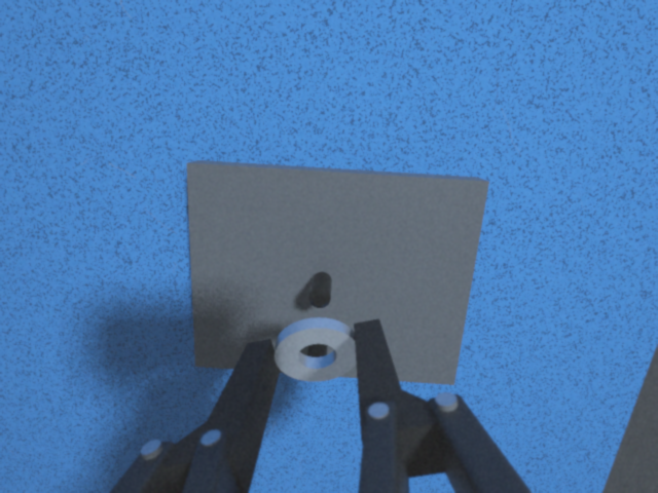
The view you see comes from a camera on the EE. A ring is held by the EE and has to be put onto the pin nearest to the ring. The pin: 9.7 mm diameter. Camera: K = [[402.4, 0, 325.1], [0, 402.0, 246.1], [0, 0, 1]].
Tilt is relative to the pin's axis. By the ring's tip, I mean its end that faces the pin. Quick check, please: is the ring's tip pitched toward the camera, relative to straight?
Yes
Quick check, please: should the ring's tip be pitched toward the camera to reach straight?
No
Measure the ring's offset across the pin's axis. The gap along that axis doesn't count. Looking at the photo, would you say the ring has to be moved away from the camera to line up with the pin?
No
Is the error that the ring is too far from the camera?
Yes
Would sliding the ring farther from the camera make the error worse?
Yes
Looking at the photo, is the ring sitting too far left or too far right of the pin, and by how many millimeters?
Too far right, 1 mm
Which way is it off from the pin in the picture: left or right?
Right
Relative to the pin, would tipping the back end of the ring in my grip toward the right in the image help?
No
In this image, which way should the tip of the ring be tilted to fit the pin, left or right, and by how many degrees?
Right, 7.5 degrees
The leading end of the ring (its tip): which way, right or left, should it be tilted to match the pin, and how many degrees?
Right, 7.5°
